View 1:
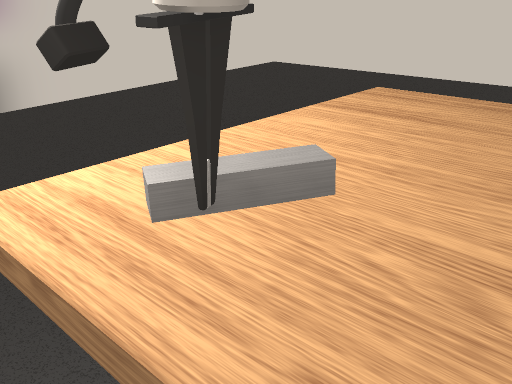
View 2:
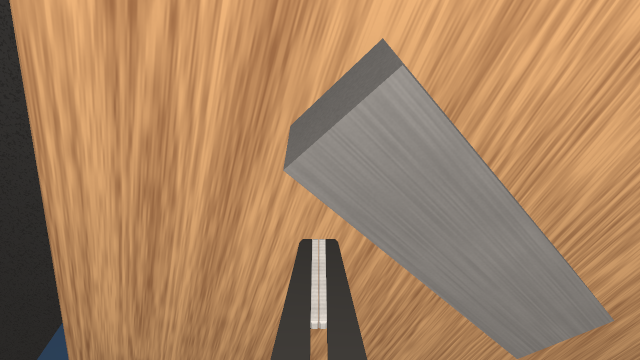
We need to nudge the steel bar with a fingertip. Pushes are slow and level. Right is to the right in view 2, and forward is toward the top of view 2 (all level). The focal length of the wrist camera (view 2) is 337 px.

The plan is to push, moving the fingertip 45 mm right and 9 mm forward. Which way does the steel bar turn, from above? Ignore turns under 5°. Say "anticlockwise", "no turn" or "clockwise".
clockwise
